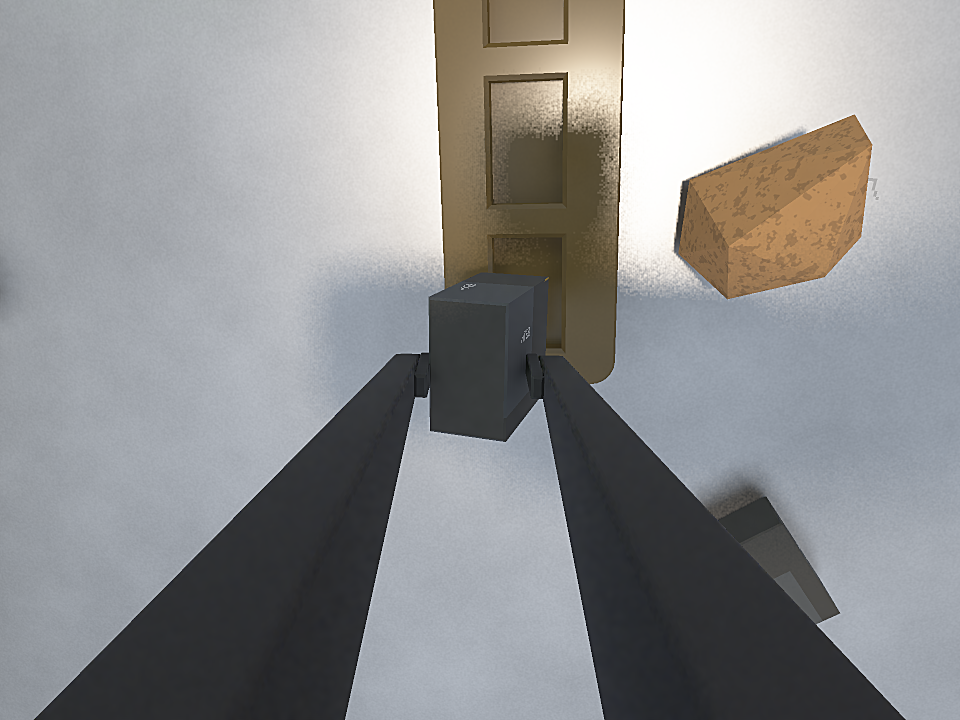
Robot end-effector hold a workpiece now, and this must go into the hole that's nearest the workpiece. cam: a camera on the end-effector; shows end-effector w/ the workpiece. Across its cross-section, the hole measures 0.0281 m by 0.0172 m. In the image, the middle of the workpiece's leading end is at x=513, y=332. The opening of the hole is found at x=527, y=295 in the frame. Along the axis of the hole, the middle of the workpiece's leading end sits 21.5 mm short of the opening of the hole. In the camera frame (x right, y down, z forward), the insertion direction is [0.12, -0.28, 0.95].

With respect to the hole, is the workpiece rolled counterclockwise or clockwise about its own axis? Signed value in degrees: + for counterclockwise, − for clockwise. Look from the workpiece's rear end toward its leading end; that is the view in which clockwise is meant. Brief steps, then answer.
Across its leading end, its midline runs from x=512, y=386 to x=515, y=276
Matched to the hole, that would run from x=514, y=386 to x=512, y=276
So it's rolled about 2° clockwise
=> -2
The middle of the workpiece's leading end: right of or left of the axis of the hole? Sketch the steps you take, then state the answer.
Leading end at x=513, y=332, hole at x=527, y=295
Gap along the axis ≈ 21.5 mm
Pushed straight in, it lands at x=520, y=311
Its miss has a component of 6.4 px left
Scale that way ≈ 3.98 px/mm
Offset = 6.4 / 3.98 = 1.6 mm
=> left
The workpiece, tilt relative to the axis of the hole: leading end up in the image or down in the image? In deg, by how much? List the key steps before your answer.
Leading end at x=513, y=332
30 mm back along its center line: x=467, y=370
If it were straight, that would be at x=500, y=372
The difference has a component of 0.1 px up in the image
At about 5.27 px/mm, that's 0.1 / 5.27 = 0.0 mm
Its rear end leans asin(0.0 / 30) = 0° that way
=> 0 degrees
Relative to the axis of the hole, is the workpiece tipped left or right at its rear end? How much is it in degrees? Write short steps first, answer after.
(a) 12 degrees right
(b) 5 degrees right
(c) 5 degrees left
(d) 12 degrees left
Leading end at x=513, y=332
30 mm back along its center line: x=467, y=370
If it were straight, that would be at x=500, y=372
The difference has a component of 33.1 px left
At about 5.48 px/mm, that's 33.1 / 5.48 = 6.0 mm
Its rear end leans asin(6.0 / 30) = 12° that way, so its leading end points right
=> d
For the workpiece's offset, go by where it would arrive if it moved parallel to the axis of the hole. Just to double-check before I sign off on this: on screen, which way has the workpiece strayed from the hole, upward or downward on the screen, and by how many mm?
Downward, 4.3 mm
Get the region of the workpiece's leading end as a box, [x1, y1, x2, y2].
[482, 274, 547, 389]
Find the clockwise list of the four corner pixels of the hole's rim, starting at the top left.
x=491, y=238, x=562, y=237, x=561, y=349, x=493, y=349
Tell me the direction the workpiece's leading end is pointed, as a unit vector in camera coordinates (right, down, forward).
[0.32, -0.27, 0.91]
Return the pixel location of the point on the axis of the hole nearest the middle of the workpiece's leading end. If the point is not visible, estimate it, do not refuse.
x=521, y=313
